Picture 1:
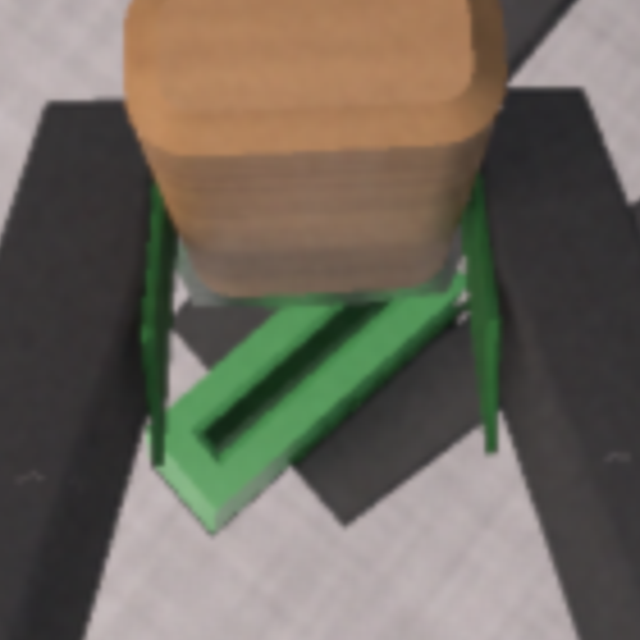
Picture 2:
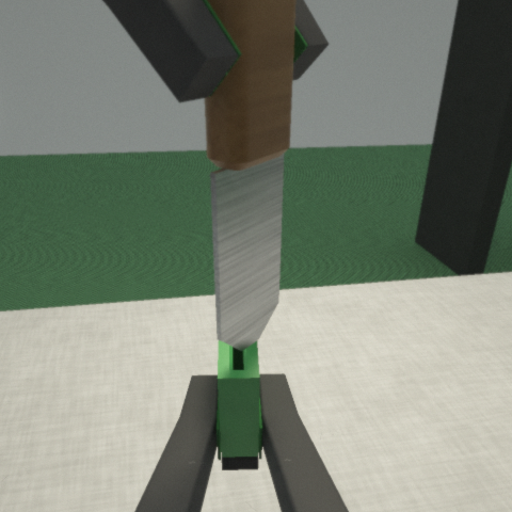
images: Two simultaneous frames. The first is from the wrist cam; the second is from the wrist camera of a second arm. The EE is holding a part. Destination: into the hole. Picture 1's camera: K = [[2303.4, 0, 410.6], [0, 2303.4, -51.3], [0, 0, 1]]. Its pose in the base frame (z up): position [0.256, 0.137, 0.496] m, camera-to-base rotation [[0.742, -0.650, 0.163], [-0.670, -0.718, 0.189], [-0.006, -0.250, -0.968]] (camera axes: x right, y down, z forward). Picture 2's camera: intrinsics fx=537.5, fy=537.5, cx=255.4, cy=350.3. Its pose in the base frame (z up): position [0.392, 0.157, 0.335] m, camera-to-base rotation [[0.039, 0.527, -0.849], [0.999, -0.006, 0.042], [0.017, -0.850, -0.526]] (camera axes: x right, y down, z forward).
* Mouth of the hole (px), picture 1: [310, 354]
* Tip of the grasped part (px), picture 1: [321, 302]
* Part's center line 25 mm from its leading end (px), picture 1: [320, 269]
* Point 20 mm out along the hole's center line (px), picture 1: [321, 322]
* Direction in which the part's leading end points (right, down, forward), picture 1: [-0.03, 0.27, 0.96]
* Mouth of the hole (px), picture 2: [237, 337]
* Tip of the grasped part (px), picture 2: [249, 344]
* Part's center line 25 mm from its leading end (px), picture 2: [249, 261]
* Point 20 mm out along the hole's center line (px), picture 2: [236, 275]
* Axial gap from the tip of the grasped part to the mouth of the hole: 0.6 mm
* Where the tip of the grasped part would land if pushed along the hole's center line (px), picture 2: [249, 346]
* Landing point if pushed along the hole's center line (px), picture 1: [320, 303]

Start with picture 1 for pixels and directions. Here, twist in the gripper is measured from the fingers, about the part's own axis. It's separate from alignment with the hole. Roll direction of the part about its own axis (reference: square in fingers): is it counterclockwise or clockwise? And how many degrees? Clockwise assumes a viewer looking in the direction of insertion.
1° counterclockwise

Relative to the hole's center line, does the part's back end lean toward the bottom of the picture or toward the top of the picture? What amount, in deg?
3° down

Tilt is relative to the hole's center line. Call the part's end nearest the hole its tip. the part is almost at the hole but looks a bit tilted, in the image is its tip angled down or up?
its tip is angled up.

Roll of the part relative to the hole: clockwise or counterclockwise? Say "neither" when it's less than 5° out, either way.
Clockwise

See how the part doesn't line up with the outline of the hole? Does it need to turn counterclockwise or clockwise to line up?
counterclockwise

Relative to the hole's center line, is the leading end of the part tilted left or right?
Right

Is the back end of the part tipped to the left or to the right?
left

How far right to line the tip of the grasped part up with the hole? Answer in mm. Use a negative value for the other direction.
-1.0

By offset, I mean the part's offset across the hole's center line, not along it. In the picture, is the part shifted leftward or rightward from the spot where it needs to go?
It's shifted rightward.

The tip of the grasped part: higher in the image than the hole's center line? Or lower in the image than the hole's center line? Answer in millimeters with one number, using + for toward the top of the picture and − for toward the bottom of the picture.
5.3

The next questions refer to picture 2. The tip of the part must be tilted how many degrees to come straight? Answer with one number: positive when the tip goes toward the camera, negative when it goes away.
-4°

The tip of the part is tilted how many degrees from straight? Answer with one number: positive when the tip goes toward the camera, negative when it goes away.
+4°

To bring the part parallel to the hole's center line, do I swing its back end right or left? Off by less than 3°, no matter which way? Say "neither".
neither
